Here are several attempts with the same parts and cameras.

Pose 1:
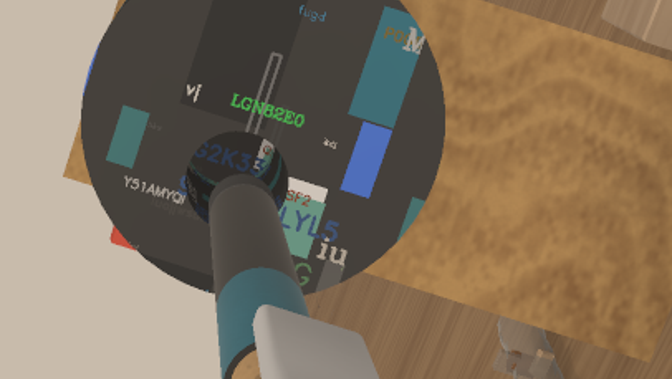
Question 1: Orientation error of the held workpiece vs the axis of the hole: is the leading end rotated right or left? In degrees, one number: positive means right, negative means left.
0

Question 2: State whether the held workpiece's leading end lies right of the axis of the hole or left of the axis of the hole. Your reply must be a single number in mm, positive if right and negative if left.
0.0

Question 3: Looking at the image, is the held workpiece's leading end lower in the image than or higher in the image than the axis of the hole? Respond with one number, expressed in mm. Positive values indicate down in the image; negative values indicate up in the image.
0.0
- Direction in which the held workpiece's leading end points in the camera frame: [0.03, -0.13, 0.99]

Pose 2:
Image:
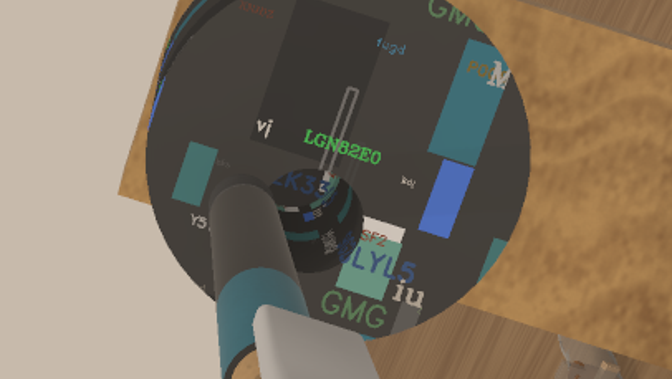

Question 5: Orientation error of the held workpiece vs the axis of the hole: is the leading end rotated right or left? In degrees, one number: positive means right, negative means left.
-1

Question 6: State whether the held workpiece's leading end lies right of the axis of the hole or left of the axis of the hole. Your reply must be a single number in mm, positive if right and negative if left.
-10.7

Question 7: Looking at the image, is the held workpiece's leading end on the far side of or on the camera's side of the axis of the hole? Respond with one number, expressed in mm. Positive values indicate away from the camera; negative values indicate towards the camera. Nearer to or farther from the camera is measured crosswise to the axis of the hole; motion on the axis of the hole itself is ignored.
-6.9
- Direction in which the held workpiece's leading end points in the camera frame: [0.03, -0.13, 0.99]
